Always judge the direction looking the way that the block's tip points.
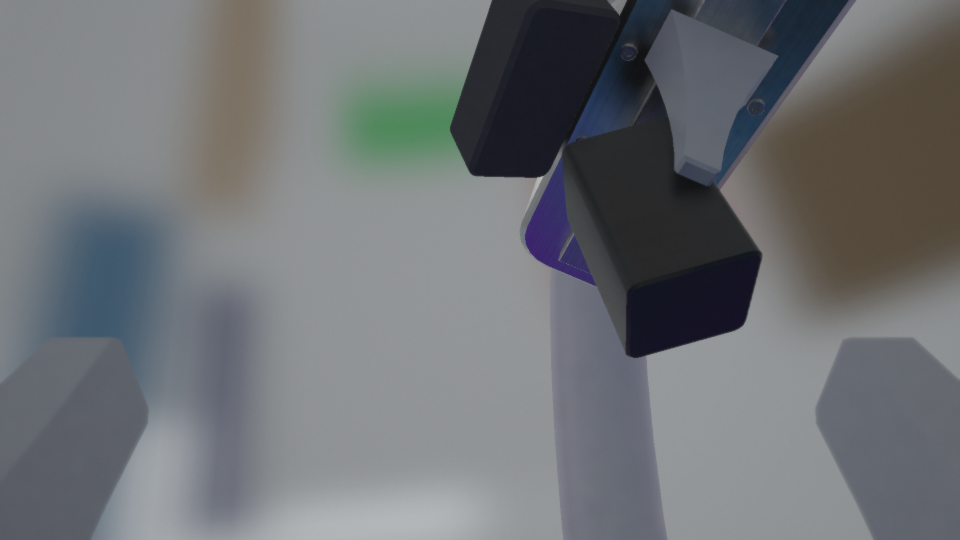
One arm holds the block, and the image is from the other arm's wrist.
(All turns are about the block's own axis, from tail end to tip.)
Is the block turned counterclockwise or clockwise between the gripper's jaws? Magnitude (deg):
clockwise, 27.3°
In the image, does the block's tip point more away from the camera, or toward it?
toward
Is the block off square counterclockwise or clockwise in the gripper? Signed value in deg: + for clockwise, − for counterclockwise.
27.3
